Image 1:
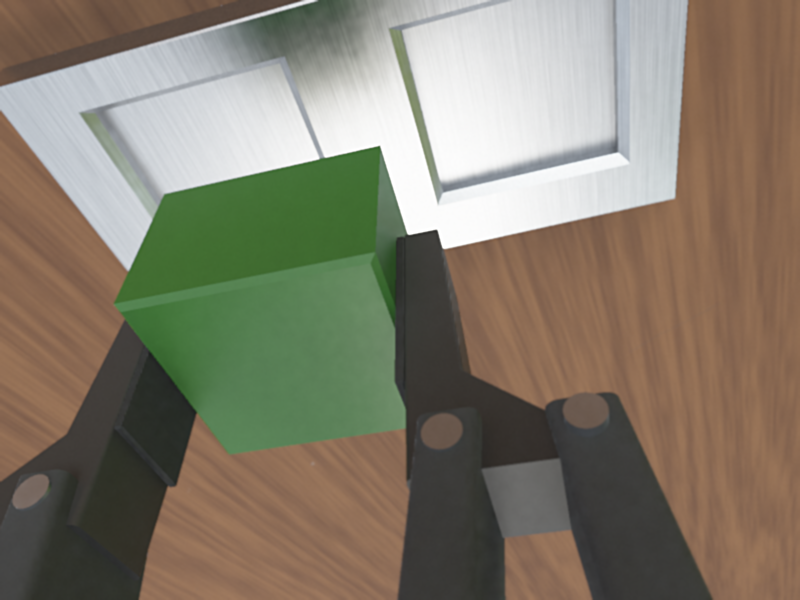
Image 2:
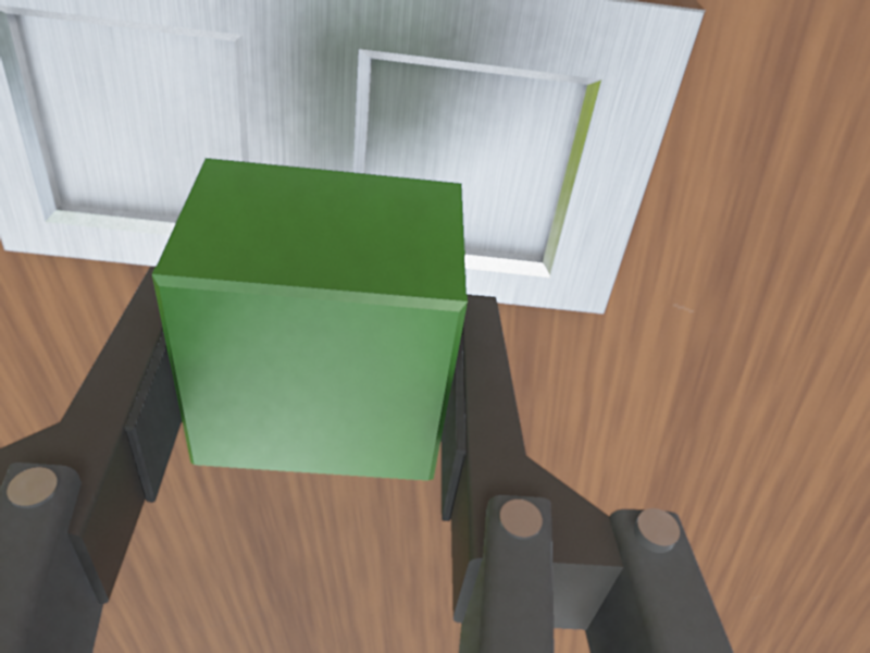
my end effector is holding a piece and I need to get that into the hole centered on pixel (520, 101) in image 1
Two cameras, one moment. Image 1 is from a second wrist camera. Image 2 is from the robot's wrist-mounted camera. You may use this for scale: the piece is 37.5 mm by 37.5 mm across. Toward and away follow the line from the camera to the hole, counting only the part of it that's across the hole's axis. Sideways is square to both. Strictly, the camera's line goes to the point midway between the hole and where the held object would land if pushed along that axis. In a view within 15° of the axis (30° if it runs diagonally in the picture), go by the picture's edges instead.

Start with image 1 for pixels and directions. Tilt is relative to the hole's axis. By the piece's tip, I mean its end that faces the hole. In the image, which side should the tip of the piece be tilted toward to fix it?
Left

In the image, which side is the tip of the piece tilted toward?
Right

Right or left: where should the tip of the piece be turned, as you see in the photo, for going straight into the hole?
left

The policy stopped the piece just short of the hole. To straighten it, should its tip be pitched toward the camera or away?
Its tip should be pitched toward the camera.

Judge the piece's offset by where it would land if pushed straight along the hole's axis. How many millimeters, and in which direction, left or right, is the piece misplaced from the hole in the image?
44 mm, left

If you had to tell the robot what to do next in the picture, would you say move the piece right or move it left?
I'd say move it right.

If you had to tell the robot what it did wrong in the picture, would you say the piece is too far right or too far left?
I'd say it's too far left.

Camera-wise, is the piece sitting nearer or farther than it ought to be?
farther
